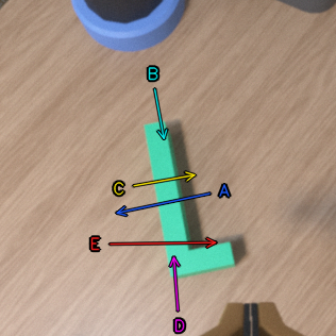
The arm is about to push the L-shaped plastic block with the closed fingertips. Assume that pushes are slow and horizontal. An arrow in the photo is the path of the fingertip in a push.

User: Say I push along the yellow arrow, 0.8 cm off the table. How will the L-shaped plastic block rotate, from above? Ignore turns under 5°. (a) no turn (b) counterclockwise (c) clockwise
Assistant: c
